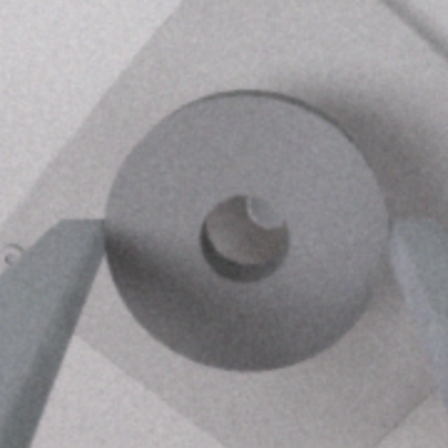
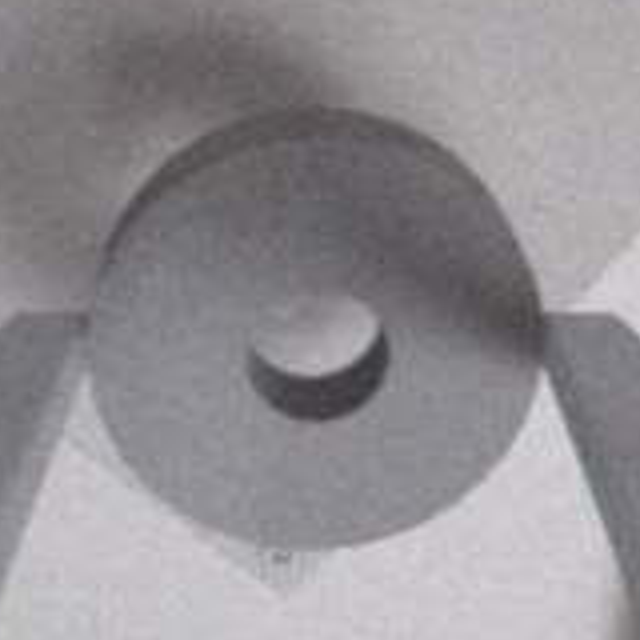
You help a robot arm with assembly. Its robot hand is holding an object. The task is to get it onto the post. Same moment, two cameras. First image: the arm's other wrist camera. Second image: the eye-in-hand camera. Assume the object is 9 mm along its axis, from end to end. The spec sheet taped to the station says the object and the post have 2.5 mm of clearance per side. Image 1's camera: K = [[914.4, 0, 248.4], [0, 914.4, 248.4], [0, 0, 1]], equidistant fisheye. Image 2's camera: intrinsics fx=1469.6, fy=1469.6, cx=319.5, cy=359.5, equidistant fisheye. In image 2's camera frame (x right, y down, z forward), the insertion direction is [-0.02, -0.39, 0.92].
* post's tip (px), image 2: [275, 283]

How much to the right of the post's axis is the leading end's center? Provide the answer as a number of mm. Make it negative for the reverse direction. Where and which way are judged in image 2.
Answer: 4

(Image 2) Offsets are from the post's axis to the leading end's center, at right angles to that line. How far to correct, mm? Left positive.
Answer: 4 mm

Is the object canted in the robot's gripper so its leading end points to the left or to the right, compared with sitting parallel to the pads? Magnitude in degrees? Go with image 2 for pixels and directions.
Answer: 3 degrees left

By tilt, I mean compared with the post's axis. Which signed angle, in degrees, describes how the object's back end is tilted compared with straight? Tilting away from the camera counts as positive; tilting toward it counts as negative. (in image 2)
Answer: +4°

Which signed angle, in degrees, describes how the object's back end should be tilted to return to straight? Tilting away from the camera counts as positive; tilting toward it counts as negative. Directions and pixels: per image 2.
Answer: -4°
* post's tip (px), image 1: [271, 206]
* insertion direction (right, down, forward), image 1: [0.02, -0.33, 0.94]
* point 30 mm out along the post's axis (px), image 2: [272, 408]
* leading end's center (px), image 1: [248, 223]
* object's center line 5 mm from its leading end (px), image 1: [246, 231]
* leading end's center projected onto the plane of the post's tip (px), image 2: [310, 283]
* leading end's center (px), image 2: [312, 314]
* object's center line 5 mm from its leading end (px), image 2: [315, 337]
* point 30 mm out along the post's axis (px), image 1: [272, 273]
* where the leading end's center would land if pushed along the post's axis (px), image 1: [249, 206]
